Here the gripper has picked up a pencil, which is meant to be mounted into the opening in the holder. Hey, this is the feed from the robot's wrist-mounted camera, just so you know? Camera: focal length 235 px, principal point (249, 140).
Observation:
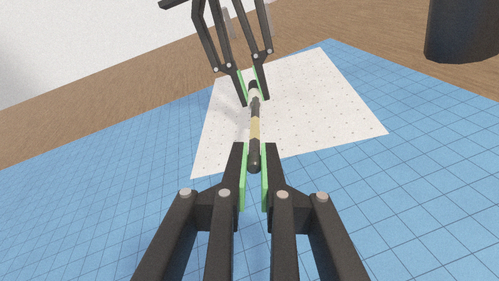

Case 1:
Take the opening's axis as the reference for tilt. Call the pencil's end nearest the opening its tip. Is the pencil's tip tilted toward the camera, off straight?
No.
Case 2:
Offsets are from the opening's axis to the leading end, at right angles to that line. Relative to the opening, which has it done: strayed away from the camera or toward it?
toward
